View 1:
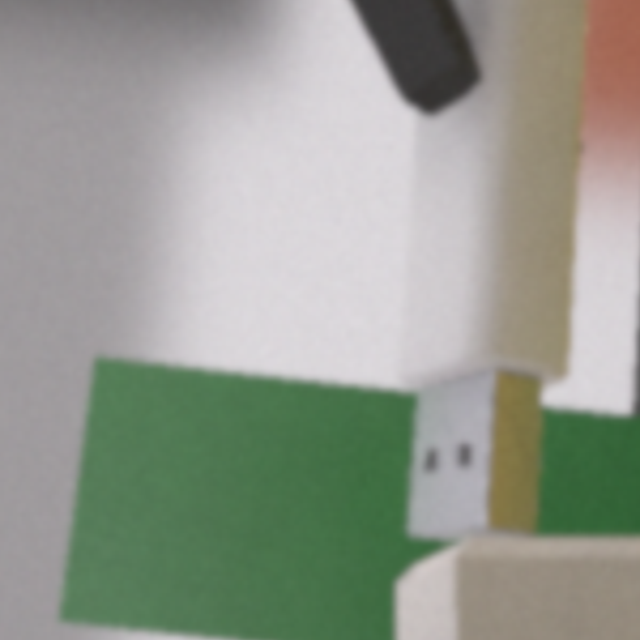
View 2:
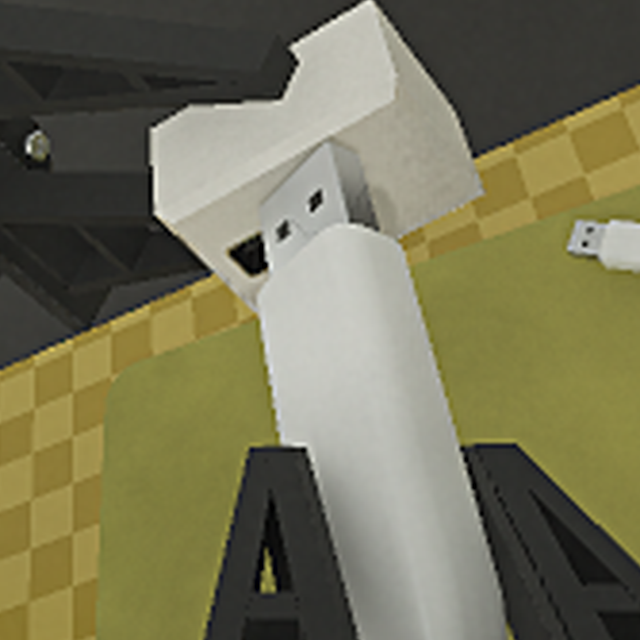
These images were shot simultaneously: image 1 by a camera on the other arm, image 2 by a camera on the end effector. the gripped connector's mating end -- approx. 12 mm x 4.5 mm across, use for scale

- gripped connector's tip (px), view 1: (468, 536)
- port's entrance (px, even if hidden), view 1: (583, 548)
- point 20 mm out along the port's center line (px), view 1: (565, 279)
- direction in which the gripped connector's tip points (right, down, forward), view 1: [-0.10, 0.97, -0.23]
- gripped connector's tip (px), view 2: (307, 181)
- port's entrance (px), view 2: (286, 239)
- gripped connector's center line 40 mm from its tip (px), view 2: (389, 543)
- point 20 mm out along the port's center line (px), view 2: (311, 382)
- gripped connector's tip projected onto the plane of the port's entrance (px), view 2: (305, 172)
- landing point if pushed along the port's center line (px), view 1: (469, 555)
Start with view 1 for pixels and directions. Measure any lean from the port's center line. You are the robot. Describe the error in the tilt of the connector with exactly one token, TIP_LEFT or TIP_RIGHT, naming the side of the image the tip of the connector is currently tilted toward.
TIP_LEFT
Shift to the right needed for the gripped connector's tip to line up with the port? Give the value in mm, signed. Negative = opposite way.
8
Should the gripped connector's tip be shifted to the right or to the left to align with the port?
right
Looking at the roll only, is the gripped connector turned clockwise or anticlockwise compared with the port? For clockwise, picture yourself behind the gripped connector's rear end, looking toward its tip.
anticlockwise
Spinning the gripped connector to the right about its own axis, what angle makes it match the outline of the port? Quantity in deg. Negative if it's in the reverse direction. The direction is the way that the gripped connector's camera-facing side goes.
-20
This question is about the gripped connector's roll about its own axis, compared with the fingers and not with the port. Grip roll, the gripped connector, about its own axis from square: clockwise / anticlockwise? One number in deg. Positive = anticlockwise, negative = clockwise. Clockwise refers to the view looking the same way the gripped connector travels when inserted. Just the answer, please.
-32
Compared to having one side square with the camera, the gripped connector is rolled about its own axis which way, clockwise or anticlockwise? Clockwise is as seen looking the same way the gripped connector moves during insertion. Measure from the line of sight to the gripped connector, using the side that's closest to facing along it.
anticlockwise
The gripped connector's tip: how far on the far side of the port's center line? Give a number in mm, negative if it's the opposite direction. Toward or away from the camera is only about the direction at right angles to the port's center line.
5
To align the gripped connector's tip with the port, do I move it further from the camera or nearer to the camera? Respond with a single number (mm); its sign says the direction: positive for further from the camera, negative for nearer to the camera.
-5
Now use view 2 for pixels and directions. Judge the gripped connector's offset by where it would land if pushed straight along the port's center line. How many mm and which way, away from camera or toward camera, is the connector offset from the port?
9 mm toward the camera.
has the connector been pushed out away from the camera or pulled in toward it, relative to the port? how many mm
pulled in toward the camera, 9 mm
